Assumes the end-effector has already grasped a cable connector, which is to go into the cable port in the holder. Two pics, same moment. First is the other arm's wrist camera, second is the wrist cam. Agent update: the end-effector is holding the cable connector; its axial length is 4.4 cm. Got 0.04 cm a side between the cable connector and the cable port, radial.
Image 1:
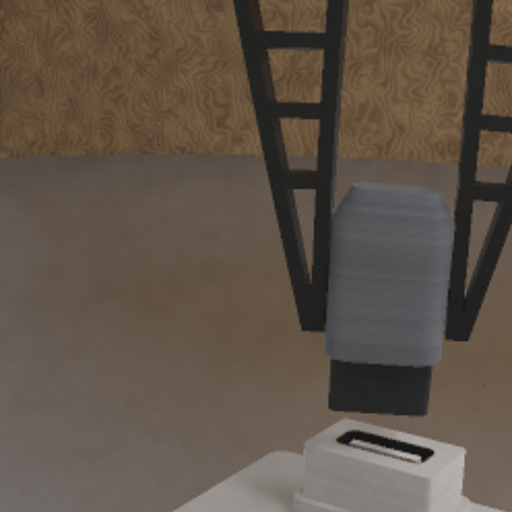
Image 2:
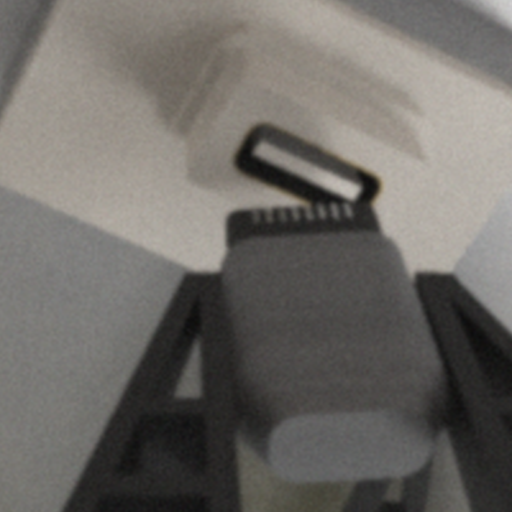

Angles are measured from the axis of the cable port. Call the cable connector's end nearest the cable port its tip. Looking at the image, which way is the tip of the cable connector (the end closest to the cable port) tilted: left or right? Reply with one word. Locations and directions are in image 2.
left
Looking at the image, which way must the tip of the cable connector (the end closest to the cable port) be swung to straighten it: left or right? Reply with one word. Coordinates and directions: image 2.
right
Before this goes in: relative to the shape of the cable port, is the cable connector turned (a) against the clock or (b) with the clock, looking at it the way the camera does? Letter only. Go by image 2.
a
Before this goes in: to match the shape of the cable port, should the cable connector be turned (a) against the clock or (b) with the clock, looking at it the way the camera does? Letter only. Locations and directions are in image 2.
b
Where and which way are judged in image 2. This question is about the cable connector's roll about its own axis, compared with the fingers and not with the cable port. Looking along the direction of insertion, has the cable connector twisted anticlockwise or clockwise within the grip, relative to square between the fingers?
anticlockwise
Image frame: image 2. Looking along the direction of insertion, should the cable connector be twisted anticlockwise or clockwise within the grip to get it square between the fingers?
clockwise
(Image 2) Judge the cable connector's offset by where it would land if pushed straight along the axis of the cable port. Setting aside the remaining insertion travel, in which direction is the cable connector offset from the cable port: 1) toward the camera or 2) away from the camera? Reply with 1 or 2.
2
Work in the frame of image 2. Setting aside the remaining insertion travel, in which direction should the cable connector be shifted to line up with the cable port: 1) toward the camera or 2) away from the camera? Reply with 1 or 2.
1
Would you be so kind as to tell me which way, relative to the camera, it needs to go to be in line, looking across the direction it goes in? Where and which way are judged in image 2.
Toward the camera
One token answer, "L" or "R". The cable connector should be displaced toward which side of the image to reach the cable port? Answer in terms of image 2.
R
